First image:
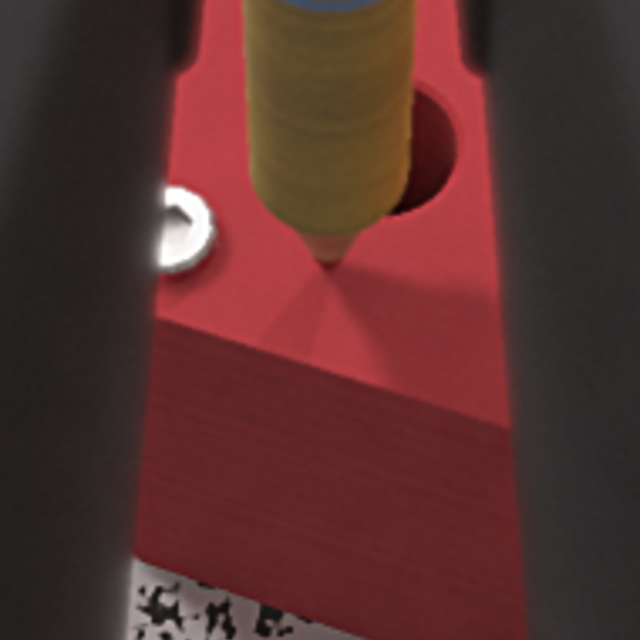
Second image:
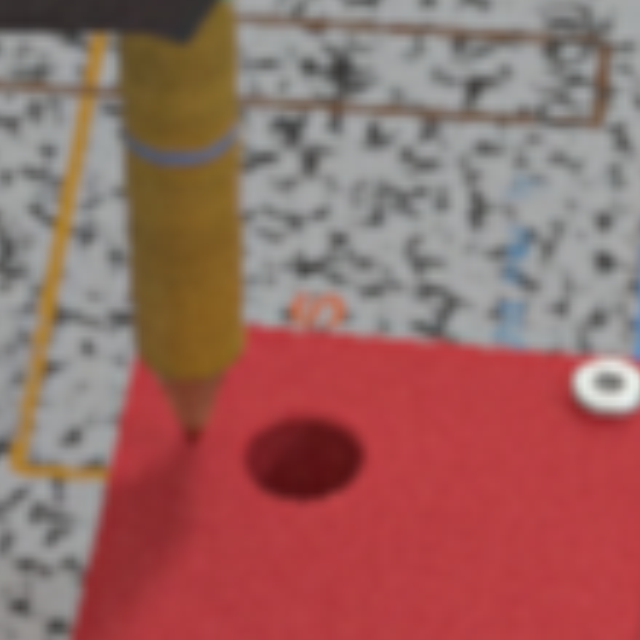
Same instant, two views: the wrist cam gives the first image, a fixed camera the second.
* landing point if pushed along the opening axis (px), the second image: (193, 443)
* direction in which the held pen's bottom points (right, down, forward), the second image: [0.02, 0.57, 0.82]
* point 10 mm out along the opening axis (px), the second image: (301, 374)
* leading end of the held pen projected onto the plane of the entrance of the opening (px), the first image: (328, 265)
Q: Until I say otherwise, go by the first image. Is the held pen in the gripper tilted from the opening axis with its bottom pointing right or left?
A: left
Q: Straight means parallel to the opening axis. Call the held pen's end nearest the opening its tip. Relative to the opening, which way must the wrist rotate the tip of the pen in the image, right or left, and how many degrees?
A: Right, 3 degrees
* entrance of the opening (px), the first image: (379, 144)
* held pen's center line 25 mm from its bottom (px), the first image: (329, 70)
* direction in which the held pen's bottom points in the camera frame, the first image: [0.02, 0.64, 0.77]
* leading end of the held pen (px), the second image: (193, 442)
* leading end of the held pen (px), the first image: (328, 264)
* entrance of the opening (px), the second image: (301, 455)
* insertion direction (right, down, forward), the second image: [0.01, 0.62, 0.79]
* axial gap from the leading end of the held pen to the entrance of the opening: 0.2 mm
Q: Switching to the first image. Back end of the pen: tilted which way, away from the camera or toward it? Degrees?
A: Toward the camera, 2°
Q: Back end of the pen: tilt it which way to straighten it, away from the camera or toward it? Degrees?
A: Away from the camera, 2°
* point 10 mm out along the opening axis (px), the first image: (374, 65)
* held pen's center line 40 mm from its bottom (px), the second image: (179, 117)
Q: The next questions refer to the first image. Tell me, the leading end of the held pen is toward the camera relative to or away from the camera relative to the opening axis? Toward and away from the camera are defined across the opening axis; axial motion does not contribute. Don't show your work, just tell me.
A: toward
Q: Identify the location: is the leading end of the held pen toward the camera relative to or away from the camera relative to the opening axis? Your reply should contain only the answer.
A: toward
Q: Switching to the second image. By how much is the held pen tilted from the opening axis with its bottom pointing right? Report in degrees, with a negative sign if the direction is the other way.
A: +1
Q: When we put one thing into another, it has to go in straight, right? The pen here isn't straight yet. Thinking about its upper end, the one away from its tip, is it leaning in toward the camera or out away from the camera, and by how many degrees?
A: In toward the camera, 3 degrees.
